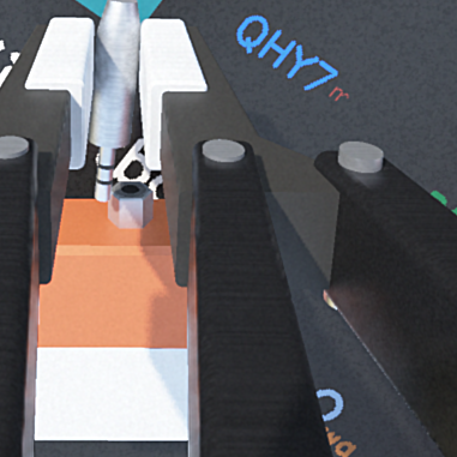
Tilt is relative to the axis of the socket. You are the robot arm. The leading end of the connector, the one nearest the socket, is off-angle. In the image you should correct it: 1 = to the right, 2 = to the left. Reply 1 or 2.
1
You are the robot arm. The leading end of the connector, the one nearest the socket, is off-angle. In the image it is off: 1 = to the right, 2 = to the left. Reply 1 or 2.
2
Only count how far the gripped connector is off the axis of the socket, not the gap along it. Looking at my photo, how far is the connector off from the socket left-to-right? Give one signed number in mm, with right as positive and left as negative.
-6.1 mm
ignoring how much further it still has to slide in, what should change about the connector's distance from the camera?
make it farther
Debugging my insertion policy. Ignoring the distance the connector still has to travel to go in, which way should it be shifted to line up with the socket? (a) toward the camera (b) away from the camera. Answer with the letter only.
b
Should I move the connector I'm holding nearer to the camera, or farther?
I should move it farther.
